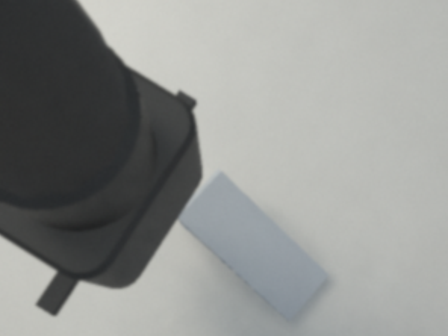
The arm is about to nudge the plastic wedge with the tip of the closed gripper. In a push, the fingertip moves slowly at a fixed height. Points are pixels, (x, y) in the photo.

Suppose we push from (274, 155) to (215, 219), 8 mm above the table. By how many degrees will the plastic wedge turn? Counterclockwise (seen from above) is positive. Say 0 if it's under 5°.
38
